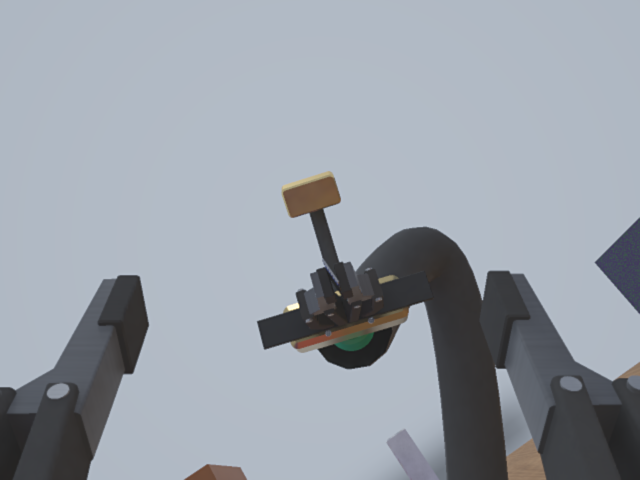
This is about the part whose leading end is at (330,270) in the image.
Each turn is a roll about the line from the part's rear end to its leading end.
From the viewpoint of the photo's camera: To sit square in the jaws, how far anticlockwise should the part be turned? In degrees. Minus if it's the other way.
-17
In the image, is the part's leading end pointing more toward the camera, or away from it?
toward
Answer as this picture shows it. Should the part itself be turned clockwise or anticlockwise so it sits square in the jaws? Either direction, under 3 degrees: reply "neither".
clockwise
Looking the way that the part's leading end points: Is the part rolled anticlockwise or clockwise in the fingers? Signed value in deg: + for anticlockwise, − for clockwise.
-17
